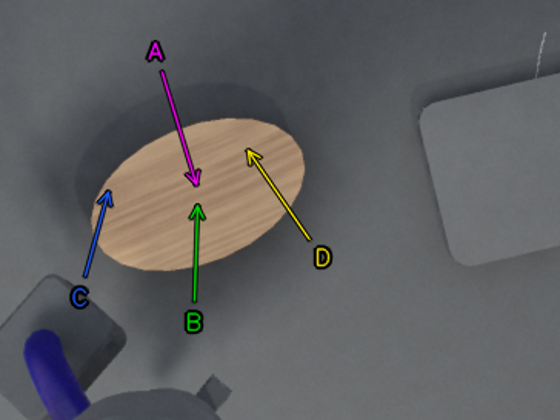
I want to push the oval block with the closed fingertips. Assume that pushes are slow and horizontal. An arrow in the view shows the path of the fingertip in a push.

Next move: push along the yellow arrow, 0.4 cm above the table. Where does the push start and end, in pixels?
From [309, 239] to [248, 150]

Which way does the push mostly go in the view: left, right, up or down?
up

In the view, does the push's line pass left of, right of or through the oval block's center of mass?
Right of it

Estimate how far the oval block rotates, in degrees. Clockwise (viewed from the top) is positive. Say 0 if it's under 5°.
-28
